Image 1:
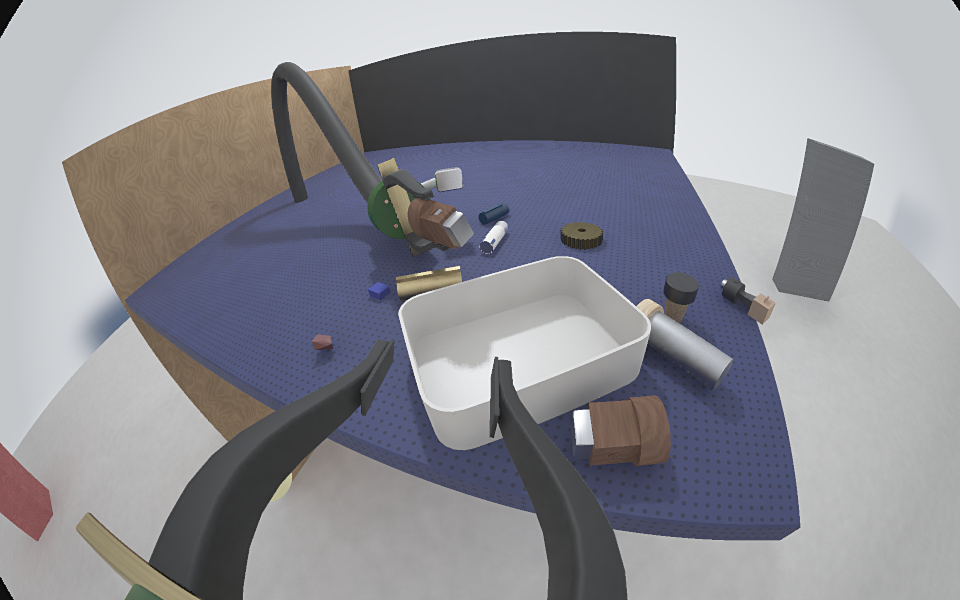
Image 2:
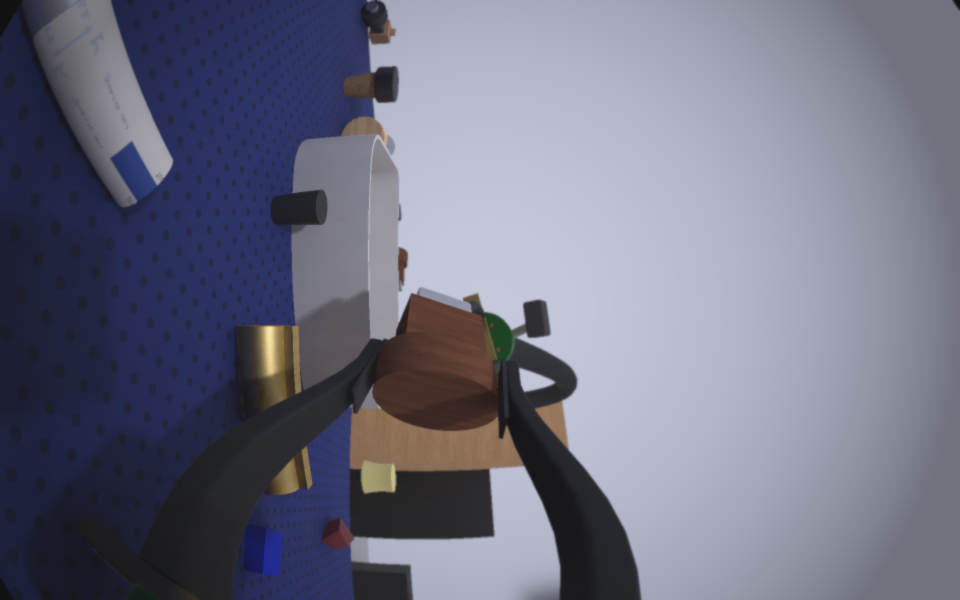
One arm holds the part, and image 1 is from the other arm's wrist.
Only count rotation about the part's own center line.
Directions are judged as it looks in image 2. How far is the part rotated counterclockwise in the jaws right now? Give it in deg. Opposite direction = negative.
-18

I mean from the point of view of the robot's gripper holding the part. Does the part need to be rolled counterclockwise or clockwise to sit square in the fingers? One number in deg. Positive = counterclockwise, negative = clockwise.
18
